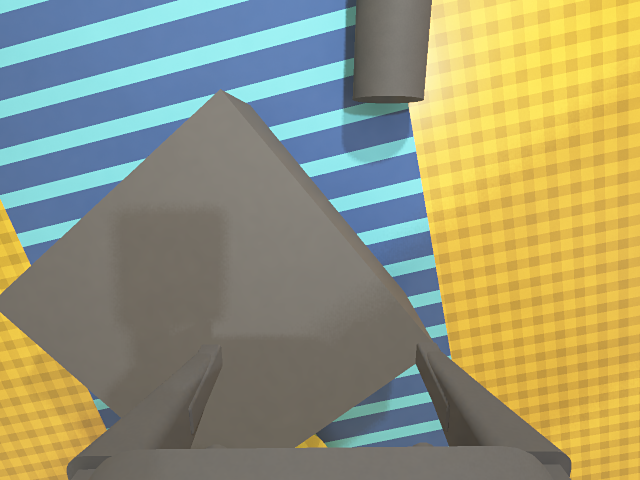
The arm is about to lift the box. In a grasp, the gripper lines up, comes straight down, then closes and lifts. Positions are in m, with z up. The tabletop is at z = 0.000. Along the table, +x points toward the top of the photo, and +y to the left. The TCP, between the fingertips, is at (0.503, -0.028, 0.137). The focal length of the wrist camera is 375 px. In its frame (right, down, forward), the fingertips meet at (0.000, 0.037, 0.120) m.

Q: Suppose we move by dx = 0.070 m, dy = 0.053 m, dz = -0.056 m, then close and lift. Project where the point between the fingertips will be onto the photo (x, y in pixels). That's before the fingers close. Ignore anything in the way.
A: (190, 131)

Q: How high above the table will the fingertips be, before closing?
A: 0.082 m

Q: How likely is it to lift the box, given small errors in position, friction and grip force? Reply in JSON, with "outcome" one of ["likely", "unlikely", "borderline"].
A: {"outcome": "unlikely"}
